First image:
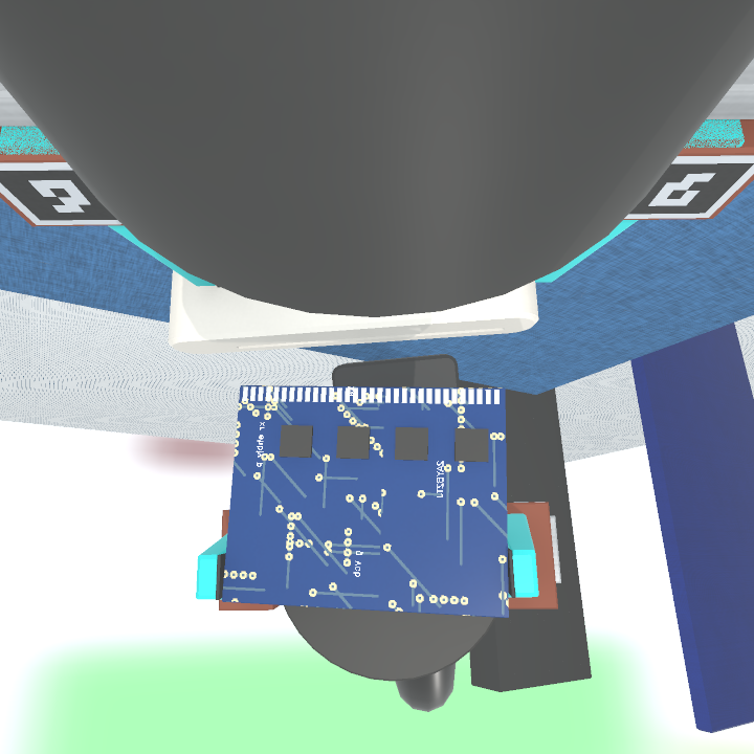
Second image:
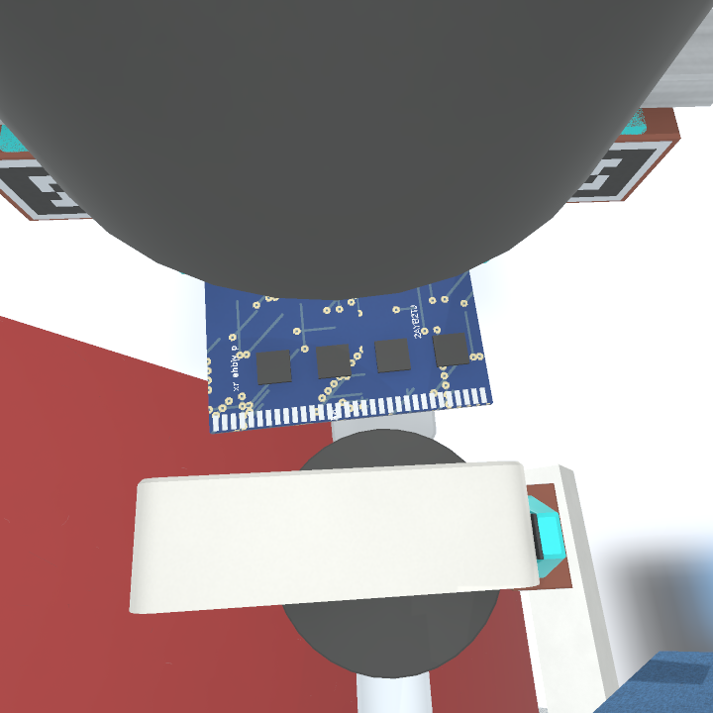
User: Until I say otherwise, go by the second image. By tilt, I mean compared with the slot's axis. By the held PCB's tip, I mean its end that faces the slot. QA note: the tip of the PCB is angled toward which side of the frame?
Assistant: Right

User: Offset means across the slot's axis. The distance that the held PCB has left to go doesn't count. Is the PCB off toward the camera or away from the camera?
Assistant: toward the camera

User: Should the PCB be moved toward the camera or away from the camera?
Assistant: away from the camera
